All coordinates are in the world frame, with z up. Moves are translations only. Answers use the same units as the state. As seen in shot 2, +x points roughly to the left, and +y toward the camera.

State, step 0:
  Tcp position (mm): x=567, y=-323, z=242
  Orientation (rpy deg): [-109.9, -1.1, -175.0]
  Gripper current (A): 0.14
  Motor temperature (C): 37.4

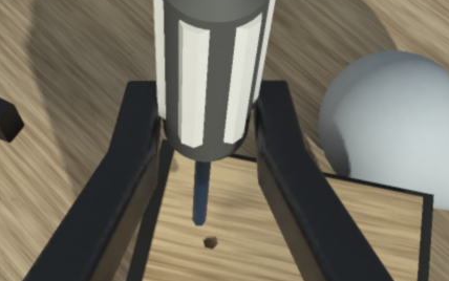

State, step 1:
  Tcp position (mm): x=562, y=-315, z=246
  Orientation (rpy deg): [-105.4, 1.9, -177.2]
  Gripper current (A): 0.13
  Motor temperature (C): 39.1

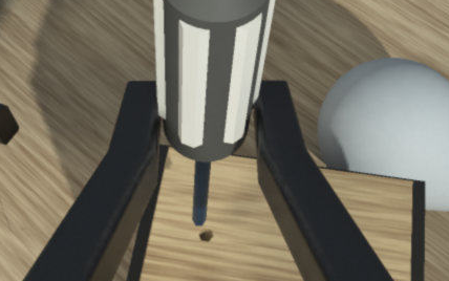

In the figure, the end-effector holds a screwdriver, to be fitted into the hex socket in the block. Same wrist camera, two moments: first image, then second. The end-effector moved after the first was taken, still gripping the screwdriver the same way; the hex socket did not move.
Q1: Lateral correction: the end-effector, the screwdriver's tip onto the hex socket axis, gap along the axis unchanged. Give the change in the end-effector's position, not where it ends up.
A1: x=-1, y=-2, z=0
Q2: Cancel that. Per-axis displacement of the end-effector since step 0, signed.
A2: x=-5, y=8, z=4
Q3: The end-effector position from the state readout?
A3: x=562, y=-315, z=246
